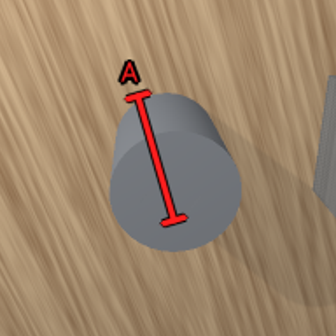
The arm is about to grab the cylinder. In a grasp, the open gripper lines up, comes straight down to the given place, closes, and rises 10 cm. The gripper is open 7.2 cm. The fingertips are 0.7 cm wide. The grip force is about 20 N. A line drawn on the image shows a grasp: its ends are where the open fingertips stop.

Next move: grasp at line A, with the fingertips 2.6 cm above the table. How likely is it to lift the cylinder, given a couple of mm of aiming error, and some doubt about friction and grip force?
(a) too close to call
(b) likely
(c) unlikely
b
